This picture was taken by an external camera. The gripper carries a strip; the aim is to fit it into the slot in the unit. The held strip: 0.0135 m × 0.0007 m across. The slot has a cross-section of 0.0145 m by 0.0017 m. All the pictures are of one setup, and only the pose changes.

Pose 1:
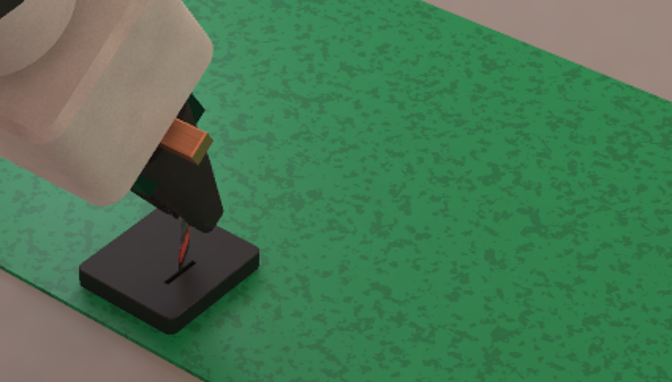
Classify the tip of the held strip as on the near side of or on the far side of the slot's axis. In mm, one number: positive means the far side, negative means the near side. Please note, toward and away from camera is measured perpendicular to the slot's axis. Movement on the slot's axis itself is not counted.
4.0
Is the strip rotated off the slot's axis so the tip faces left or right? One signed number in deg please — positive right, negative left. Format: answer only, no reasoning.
-2.5
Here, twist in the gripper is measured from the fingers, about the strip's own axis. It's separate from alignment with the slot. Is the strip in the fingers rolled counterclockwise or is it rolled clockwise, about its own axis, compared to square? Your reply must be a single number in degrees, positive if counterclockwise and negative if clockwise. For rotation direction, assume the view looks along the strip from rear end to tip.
27.5
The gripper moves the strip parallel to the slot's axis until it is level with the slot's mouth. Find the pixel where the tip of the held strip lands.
[183, 264]
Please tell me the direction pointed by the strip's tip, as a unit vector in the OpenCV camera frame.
[-0.03, 0.73, 0.68]
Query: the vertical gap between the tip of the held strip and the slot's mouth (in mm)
2.2 mm

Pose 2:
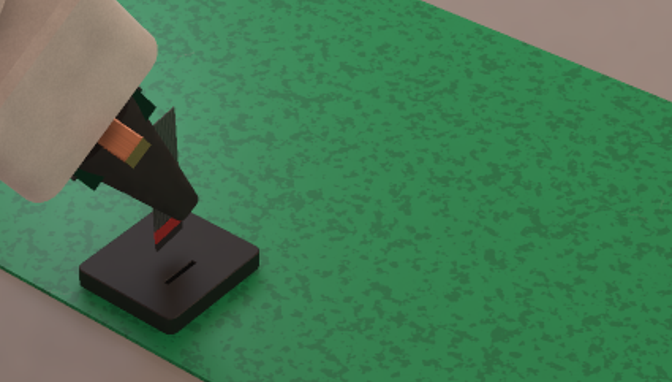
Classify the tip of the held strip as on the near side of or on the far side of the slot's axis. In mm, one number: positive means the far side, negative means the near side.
11.1
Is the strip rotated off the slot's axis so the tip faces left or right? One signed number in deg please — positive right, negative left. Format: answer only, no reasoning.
2.6
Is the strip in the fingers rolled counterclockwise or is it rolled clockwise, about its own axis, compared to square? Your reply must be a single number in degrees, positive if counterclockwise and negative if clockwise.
7.8
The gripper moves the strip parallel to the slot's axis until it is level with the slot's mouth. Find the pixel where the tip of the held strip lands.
[169, 251]
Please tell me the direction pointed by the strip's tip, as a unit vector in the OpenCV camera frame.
[0.06, 0.60, 0.80]
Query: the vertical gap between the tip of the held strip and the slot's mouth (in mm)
5.1 mm
